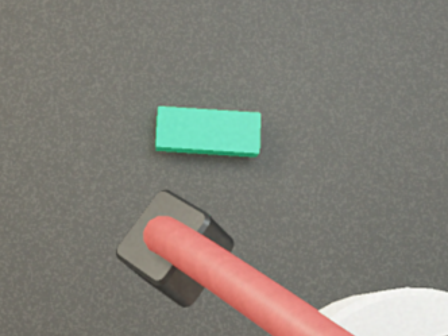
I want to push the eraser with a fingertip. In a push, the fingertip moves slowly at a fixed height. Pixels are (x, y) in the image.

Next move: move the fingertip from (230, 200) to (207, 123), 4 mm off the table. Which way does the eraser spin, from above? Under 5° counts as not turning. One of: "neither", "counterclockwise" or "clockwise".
counterclockwise
